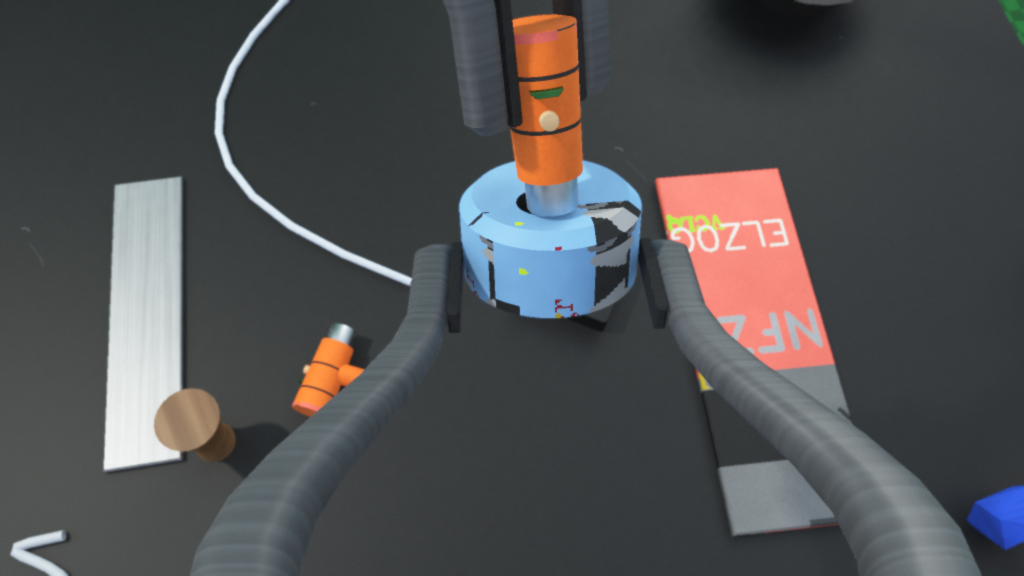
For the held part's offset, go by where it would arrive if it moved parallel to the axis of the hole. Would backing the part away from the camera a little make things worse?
No

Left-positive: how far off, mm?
-2 mm

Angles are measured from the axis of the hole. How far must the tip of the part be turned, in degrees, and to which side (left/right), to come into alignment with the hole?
5.2 degrees, left

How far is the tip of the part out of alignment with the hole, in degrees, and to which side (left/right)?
5.2 degrees, right

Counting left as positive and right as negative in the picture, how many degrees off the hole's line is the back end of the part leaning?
5.2°

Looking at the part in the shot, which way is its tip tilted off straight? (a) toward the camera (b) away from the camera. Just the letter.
a

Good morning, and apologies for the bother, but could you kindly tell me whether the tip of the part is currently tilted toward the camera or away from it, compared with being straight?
Toward

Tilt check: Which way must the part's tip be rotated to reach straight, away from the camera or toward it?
The tip must be rotated 4.5° away from the camera.
